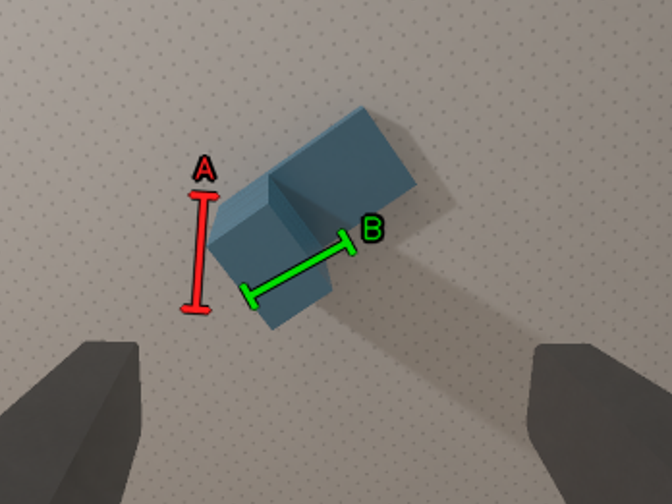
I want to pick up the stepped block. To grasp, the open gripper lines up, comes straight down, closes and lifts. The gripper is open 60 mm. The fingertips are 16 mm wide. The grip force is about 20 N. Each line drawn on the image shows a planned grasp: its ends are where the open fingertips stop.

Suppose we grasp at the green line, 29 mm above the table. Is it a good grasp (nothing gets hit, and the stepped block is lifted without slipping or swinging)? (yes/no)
yes
